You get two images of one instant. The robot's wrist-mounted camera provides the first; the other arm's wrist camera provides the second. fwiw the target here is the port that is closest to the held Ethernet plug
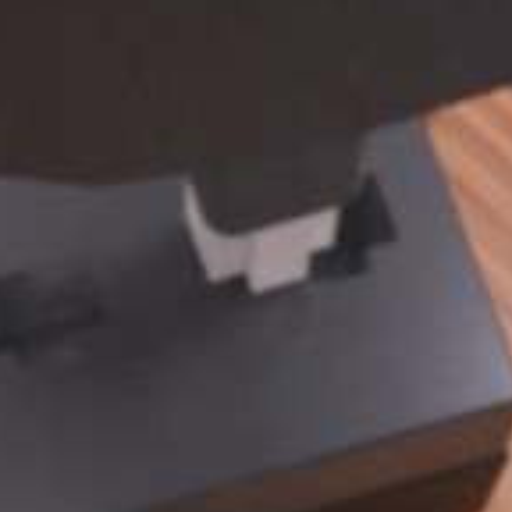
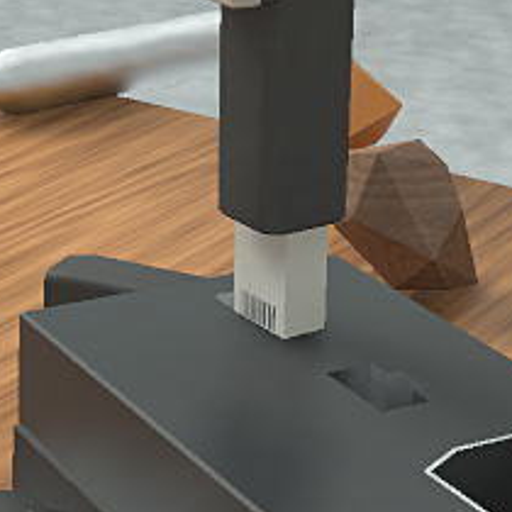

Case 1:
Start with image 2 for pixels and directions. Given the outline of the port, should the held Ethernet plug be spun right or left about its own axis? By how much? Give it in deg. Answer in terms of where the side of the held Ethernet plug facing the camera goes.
Left, 2°
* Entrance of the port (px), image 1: (324, 223)
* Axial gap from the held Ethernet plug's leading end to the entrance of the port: 0.5 mm
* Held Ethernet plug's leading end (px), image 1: (259, 232)
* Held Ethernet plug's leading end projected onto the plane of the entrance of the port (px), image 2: (278, 324)
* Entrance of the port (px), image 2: (258, 307)
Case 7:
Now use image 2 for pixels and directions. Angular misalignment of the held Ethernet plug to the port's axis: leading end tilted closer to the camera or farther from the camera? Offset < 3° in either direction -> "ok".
ok
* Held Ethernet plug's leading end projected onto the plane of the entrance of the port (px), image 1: (259, 234)
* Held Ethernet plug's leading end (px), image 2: (278, 320)
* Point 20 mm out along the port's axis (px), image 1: (331, 123)
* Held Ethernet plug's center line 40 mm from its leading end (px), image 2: (286, 28)
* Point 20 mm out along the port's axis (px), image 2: (267, 169)
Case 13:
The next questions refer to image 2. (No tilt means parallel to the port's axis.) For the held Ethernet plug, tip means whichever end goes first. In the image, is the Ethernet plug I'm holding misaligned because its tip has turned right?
Yes
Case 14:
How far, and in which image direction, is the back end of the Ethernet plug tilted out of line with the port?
3° to the left
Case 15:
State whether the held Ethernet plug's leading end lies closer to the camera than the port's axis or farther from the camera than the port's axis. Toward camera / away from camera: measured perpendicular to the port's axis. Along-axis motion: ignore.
Closer
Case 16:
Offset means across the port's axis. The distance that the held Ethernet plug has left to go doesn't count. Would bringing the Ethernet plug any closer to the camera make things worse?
Yes
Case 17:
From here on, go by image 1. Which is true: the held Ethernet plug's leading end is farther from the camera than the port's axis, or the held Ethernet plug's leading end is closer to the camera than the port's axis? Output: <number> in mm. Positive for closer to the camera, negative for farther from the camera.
1.3
